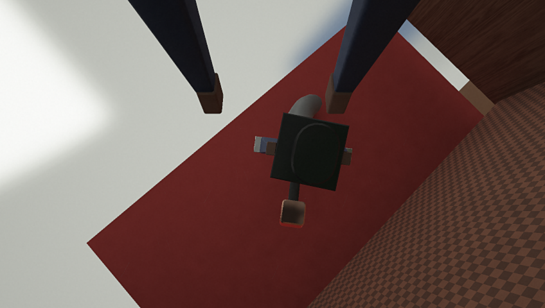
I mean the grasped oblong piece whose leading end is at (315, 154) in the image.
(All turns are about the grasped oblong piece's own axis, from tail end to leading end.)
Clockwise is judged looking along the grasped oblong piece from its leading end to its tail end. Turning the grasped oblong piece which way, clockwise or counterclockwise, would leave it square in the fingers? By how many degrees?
Counterclockwise, 4°
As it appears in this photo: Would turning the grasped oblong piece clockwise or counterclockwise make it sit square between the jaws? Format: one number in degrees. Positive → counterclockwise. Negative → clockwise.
4
